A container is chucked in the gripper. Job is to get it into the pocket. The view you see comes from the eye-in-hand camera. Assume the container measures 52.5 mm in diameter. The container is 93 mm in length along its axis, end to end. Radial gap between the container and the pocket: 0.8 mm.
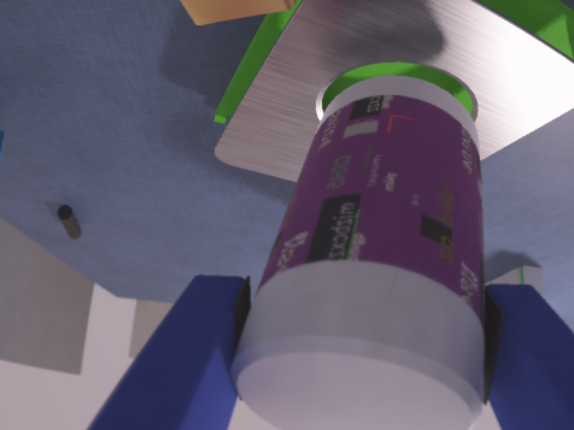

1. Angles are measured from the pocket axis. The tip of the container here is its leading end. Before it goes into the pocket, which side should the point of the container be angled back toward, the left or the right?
It should be angled back toward the left.
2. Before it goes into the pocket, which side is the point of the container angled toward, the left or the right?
It's angled toward the right.
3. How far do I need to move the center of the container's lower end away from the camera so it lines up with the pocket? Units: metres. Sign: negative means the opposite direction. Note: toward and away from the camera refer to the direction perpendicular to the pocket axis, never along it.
0.0082
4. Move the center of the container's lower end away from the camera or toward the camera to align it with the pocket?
away
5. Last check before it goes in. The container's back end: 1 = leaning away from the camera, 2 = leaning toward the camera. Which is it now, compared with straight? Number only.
2
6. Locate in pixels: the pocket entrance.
(397, 112)
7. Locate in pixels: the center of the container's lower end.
(398, 143)
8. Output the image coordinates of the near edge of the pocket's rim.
(397, 64)
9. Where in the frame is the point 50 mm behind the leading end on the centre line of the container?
(379, 257)
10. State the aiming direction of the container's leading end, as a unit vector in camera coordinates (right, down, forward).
[0.18, -0.75, 0.64]
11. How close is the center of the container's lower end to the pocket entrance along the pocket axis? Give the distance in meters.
0.0182 m
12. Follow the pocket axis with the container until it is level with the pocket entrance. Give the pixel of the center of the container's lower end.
(399, 99)
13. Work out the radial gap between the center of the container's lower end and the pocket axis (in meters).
0.0083 m
